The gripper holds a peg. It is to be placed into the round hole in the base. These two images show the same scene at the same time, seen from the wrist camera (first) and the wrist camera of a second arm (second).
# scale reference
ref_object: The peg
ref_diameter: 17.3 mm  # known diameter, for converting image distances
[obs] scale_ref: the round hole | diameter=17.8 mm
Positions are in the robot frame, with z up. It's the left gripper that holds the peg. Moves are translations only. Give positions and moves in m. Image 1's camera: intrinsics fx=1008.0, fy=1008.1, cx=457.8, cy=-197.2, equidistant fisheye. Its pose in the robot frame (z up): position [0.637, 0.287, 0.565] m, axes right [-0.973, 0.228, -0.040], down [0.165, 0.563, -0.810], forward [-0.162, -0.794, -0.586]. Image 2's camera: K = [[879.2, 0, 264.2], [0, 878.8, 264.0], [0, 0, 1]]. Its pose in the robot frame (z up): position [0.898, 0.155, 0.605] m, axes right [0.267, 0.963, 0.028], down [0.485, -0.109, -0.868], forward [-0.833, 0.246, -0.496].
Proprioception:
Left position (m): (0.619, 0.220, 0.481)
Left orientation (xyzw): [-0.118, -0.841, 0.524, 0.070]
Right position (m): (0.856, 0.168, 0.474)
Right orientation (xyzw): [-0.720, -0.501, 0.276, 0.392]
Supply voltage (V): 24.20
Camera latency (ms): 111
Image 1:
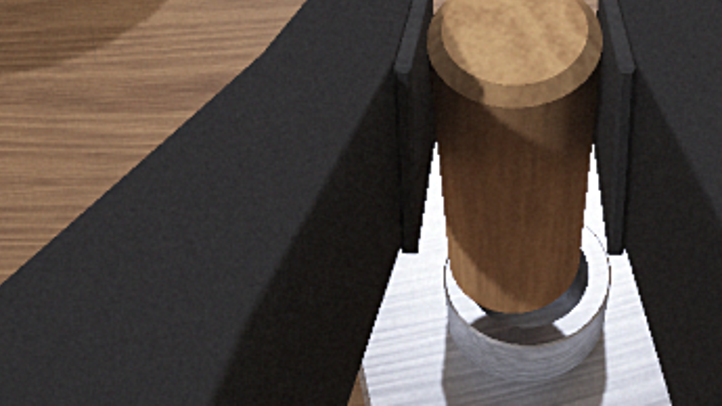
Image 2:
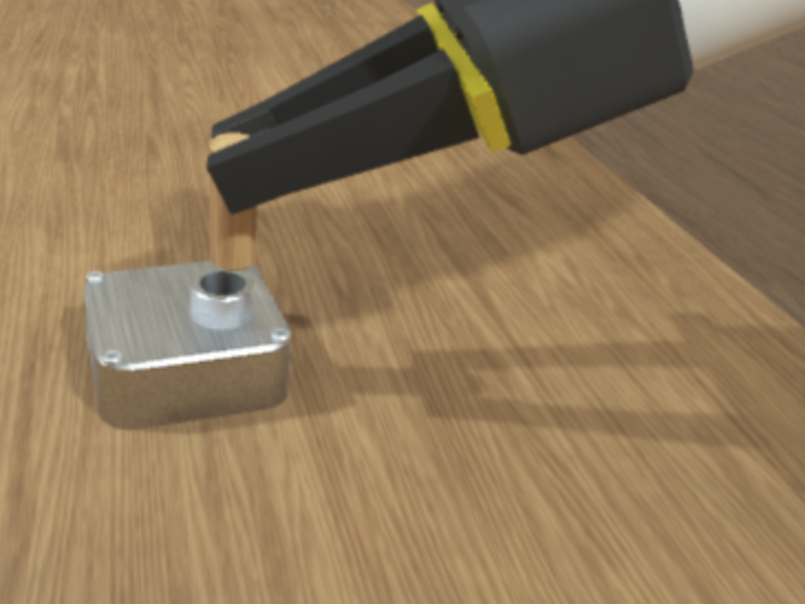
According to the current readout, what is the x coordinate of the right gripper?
0.856 m
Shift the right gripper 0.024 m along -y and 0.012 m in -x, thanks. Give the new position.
(0.844, 0.144, 0.474)
